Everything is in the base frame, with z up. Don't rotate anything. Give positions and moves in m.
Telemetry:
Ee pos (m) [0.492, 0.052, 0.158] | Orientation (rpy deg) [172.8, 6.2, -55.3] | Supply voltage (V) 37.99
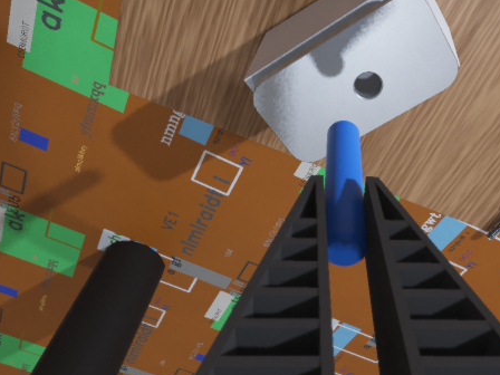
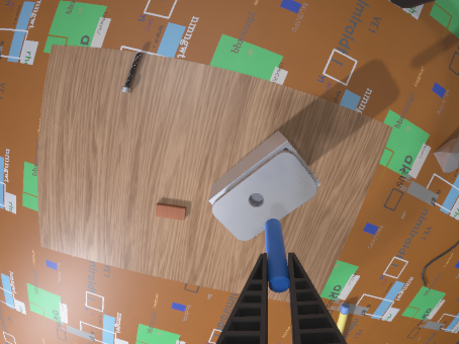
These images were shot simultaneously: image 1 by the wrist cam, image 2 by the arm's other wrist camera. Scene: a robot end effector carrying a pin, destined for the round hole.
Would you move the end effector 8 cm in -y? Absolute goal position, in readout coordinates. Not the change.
[0.492, -0.028, 0.158]
